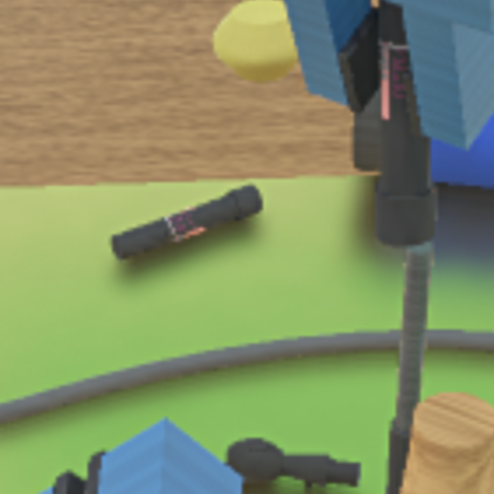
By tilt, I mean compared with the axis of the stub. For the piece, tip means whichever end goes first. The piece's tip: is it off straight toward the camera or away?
Toward, by 8°.

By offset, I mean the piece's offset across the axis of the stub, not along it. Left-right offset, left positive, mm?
3 mm

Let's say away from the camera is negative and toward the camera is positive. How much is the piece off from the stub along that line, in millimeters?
+7 mm

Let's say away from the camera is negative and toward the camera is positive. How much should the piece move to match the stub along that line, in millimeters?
-7 mm

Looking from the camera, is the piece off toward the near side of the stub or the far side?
Near side

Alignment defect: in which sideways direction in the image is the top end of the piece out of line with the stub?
Left

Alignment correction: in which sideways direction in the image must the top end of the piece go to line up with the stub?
Right
